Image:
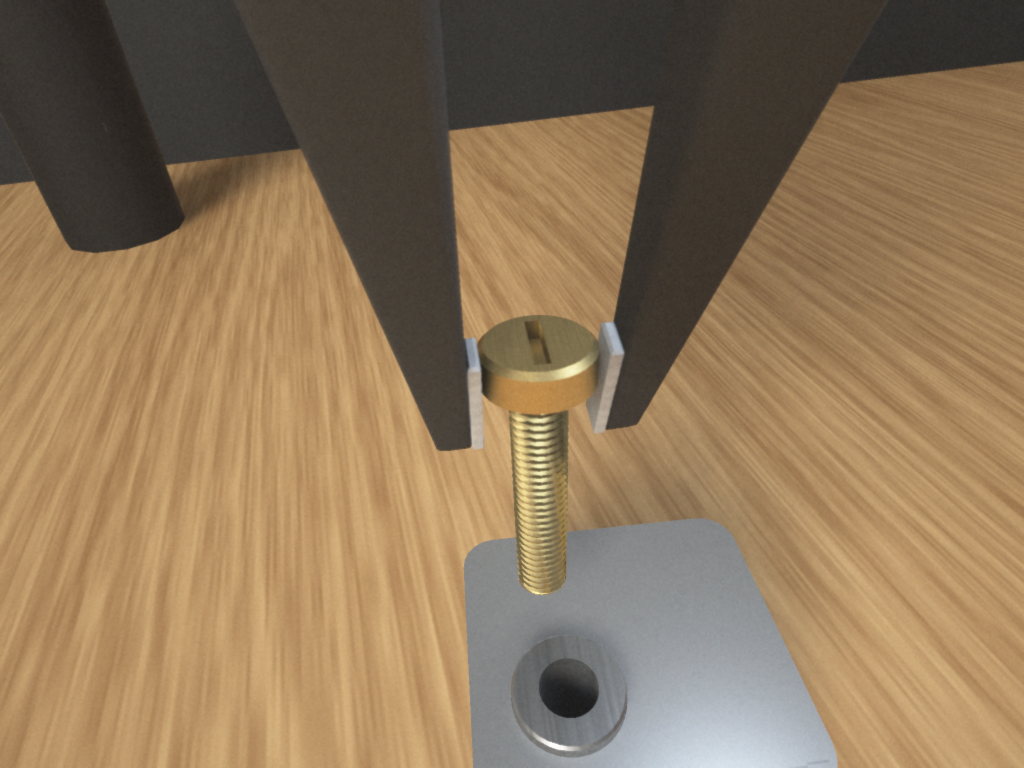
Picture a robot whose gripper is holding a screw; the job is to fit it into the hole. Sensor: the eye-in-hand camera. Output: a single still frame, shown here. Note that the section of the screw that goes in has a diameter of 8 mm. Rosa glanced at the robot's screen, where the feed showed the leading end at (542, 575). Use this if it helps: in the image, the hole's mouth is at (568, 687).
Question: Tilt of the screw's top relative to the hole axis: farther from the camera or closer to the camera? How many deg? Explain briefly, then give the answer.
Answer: Leading end at (542, 575)
30 mm back along its center line: (539, 431)
If it were straight, that would be at (540, 439)
The difference has a component of 7.7 px farther from the camera
At about 5.04 px/mm, that's 7.7 / 5.04 = 1.5 mm
Its top leans asin(1.5 / 30) = 3° that way, so its leading end points closer to the camera
Answer: farther, 3°
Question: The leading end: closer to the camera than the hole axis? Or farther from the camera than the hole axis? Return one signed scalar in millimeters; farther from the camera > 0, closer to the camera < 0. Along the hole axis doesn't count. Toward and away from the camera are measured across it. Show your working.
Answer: Leading end at (542, 575), hole at (568, 687)
Gap along the axis ≈ 6.6 mm
Pushed straight in, it lands at (542, 599)
Its miss has a component of 86.0 px farther from the camera
Scale that way ≈ 5.88 px/mm
Offset = 86.0 / 5.88 = 14.6 mm
Answer: 14.6
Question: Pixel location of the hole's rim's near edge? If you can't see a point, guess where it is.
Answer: (569, 718)
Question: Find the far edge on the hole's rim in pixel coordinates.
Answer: (568, 658)
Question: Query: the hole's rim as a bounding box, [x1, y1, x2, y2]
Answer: [538, 658, 599, 718]
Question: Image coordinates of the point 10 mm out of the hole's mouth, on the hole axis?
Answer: (570, 651)
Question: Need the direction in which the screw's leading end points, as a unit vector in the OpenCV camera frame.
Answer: [0.04, 0.82, 0.57]
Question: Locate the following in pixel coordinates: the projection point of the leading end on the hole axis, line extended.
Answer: (569, 664)
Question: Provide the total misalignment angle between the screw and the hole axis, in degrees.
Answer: 3°
